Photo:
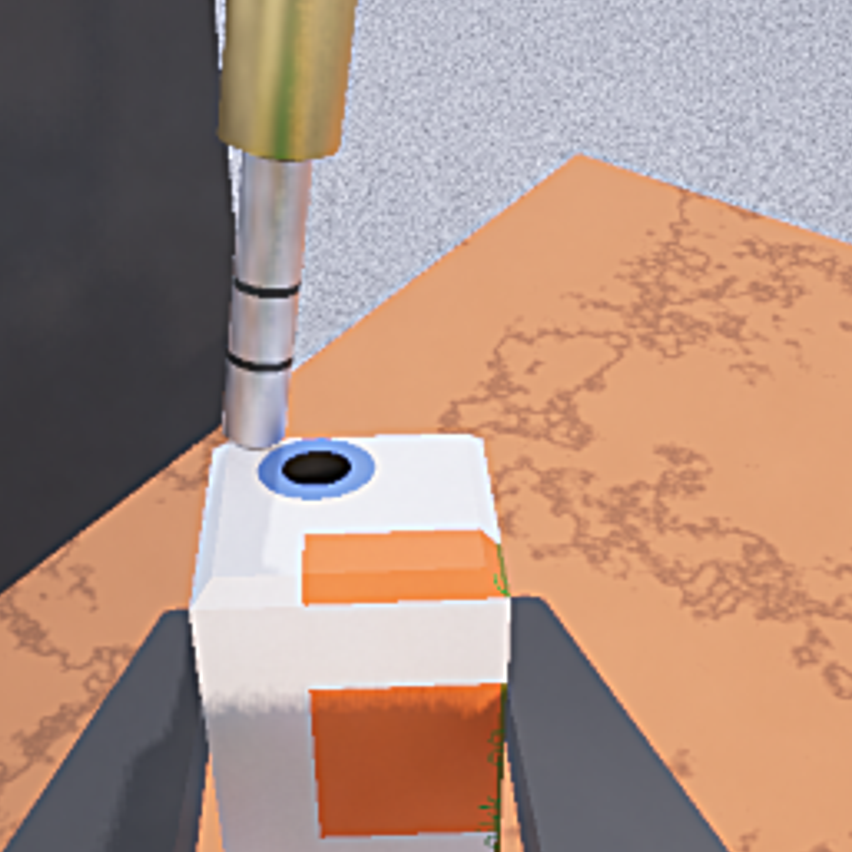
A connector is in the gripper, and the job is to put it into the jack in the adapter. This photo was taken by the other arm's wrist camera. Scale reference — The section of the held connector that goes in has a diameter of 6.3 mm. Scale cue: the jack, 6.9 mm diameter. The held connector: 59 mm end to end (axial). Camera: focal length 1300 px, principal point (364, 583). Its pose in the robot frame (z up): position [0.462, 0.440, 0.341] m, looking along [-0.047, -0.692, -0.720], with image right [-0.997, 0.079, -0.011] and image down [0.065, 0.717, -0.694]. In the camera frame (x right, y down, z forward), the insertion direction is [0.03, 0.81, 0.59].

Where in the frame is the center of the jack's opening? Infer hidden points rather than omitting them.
(316, 468)
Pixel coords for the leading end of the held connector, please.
(252, 439)
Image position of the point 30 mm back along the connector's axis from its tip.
(279, 139)
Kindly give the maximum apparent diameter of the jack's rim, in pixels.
70 px
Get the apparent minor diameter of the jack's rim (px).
36 px
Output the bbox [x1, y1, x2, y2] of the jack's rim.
[281, 450, 351, 486]
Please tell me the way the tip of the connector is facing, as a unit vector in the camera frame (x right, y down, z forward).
[-0.13, 0.82, 0.56]
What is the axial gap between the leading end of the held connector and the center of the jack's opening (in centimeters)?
0.05 cm
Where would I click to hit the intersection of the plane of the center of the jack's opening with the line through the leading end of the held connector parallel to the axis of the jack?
(253, 444)
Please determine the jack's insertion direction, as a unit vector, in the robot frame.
[-0.01, 0.18, -0.98]
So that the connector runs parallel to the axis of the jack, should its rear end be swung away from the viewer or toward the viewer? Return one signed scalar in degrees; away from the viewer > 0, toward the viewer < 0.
-1
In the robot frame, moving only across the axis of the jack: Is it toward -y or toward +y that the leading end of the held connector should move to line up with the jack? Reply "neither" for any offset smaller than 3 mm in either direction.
+y
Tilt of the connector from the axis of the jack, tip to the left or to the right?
Left
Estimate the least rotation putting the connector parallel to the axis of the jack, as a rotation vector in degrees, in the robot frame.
[-1, 9, 2]
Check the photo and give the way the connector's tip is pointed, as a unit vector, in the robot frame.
[0.15, 0.19, -0.97]
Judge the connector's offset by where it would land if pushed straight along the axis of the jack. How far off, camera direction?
5.6 mm too far from the camera.
